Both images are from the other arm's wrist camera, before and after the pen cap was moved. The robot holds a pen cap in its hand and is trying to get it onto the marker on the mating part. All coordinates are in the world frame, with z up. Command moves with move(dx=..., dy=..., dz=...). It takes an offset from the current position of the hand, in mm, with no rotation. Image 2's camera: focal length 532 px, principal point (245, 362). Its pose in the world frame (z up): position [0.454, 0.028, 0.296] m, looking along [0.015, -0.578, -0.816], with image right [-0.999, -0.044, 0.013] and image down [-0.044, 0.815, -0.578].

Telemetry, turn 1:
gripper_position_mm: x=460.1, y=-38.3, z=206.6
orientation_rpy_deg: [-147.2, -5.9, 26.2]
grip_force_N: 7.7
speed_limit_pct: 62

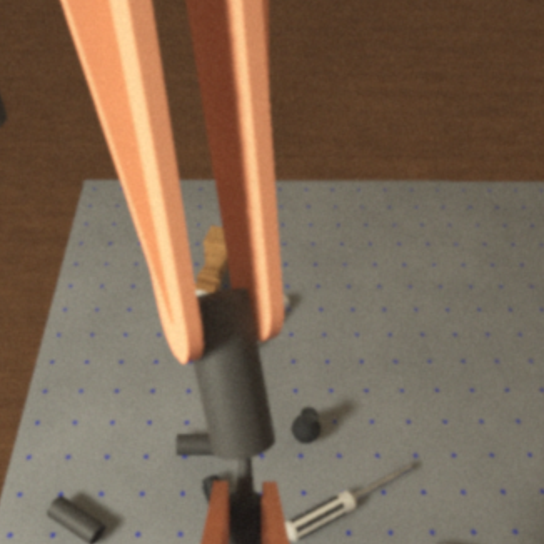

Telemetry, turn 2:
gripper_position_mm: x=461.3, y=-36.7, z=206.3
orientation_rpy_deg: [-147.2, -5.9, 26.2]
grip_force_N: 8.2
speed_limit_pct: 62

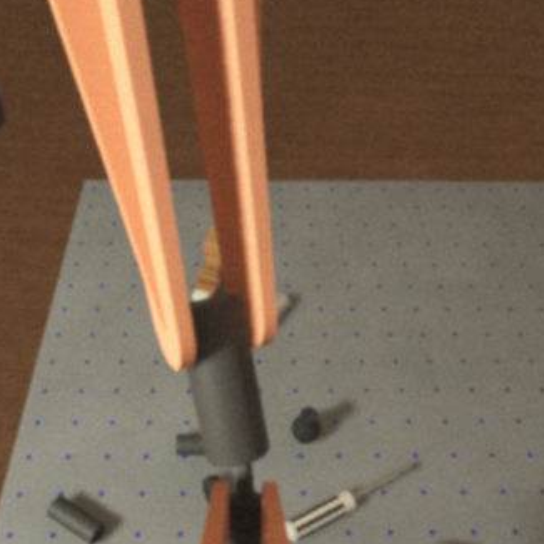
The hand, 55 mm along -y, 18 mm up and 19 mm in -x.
move(dx=-19.0, dy=-55.0, dz=18.0)
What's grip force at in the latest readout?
8.2 N
